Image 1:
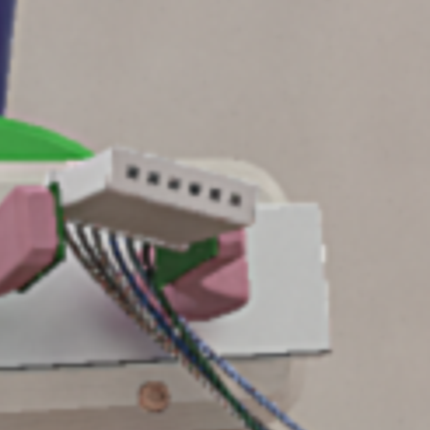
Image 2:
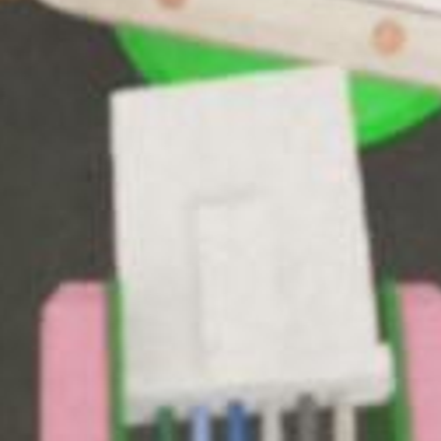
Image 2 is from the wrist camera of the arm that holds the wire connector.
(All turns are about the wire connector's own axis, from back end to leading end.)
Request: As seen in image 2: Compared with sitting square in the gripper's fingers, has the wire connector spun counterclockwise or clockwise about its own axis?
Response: Counterclockwise
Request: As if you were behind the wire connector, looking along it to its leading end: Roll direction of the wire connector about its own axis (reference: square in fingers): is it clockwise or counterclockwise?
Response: Counterclockwise
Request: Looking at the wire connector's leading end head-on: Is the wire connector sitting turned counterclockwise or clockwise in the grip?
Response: Clockwise
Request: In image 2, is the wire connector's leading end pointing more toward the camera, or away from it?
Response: Away
